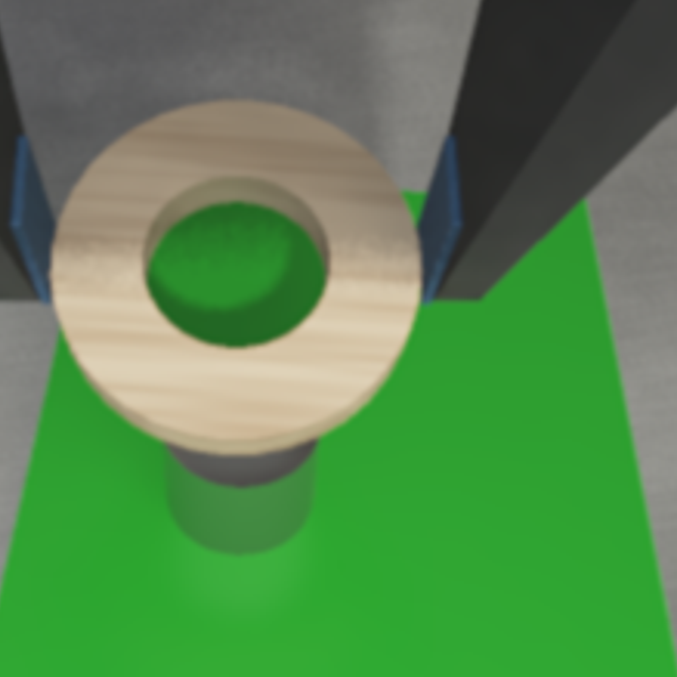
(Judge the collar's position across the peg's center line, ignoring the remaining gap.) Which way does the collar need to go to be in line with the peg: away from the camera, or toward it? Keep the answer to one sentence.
It needs to go toward the camera.

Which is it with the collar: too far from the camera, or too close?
Too far from the camera, 11.3 mm.

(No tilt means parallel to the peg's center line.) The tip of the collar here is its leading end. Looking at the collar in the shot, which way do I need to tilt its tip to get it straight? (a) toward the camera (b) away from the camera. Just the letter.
a

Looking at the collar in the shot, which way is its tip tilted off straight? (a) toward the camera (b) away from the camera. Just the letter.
b

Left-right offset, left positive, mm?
1.0 mm

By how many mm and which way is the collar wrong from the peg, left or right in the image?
1.0 mm left
